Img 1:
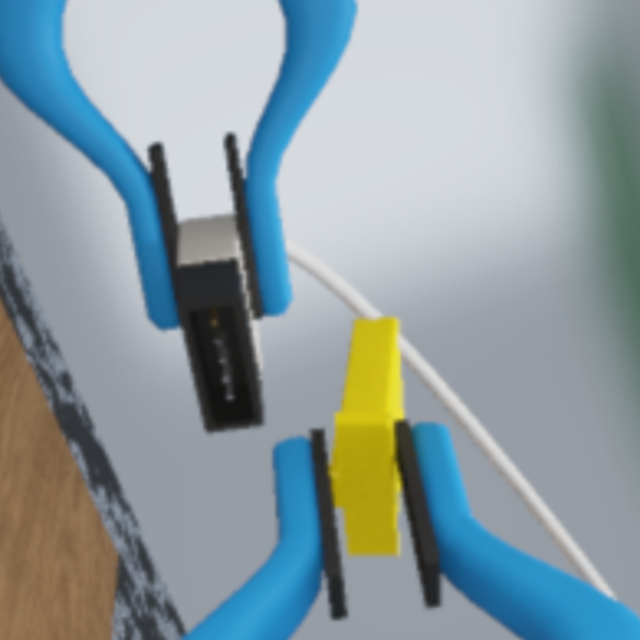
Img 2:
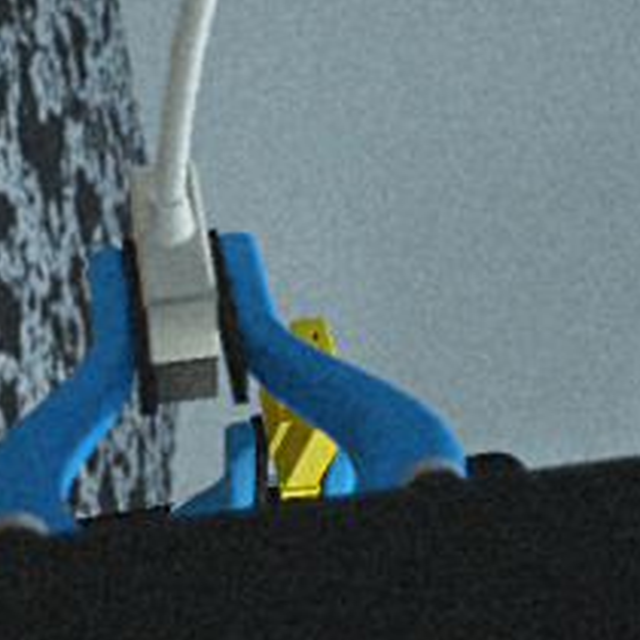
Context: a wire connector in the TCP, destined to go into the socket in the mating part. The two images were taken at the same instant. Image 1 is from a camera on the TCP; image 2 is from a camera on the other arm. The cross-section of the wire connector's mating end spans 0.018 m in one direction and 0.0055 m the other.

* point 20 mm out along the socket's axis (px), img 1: (224, 458)
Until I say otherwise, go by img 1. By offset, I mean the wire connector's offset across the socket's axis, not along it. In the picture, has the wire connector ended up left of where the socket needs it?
No
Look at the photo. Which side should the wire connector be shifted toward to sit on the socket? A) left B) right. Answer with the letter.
A
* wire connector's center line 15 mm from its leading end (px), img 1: (371, 450)
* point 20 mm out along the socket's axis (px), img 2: (182, 403)
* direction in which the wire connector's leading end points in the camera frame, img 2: [0.16, -0.53, -0.84]
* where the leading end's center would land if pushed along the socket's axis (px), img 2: (327, 330)
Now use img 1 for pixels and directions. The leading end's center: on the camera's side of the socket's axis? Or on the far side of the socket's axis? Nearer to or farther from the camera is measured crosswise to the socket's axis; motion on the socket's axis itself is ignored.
camera's side
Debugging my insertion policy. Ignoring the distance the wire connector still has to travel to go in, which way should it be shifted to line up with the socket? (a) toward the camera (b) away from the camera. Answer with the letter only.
b
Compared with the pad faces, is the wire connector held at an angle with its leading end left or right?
right
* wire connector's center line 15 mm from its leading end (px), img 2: (297, 418)
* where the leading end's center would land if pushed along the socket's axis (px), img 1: (370, 332)
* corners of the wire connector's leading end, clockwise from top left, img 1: (353, 316), (397, 315), (404, 433), (363, 433)
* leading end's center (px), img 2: (321, 369)
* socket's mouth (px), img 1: (222, 367)
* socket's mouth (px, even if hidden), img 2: (177, 334)
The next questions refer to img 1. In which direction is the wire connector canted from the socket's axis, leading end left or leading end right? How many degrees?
10° right
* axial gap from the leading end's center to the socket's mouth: 10.7 mm
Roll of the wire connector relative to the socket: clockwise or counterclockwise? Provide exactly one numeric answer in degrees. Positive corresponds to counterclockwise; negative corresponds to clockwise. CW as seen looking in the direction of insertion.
-2
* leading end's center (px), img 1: (379, 377)
